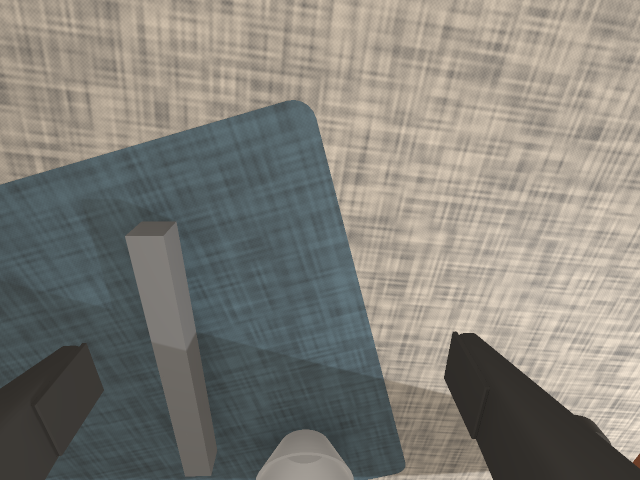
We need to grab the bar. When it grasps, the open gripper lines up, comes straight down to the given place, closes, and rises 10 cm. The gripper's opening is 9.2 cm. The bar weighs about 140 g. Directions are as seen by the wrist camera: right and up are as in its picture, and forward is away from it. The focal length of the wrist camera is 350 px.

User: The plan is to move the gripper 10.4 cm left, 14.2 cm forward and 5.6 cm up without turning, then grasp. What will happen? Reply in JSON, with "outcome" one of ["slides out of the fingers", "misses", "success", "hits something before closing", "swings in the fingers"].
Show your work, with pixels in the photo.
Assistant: Open fingertips: (77, 205) and (216, 202)
Their height above the table: 1.0 cm
Way in: clear.
Between the pads: nothing. They close 0.8 cm to the side of it.
Answer: {"outcome": "misses"}
